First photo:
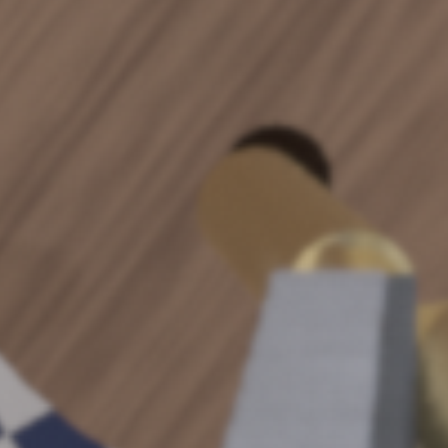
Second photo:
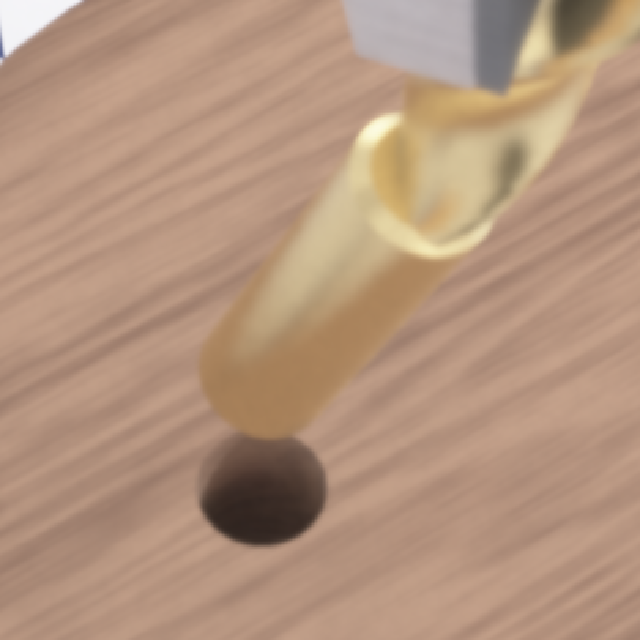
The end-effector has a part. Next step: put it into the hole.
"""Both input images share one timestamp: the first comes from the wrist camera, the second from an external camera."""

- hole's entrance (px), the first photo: [277, 178]
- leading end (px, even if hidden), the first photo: [251, 203]
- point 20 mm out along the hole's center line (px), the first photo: [258, 221]
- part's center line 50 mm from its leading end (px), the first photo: [375, 323]
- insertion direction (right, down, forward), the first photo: [0.02, -0.09, 1.00]
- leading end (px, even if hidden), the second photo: [259, 380]
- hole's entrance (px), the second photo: [261, 487]
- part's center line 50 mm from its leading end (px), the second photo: [464, 135]
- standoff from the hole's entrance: 18.6 mm
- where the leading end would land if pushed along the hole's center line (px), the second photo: [258, 471]
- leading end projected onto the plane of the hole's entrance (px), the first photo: [269, 165]
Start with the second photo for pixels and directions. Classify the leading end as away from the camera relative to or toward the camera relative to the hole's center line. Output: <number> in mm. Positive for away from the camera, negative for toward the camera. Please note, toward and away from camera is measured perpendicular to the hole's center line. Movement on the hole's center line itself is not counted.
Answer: 1.8
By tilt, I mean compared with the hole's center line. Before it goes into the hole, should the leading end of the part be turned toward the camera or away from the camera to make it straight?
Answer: toward
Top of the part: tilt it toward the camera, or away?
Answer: Away
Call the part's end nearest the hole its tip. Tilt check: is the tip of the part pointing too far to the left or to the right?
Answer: left
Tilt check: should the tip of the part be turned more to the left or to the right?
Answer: right
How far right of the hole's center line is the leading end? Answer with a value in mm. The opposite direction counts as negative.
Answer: -0.3
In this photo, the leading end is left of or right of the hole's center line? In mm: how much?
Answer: left, 0.3 mm
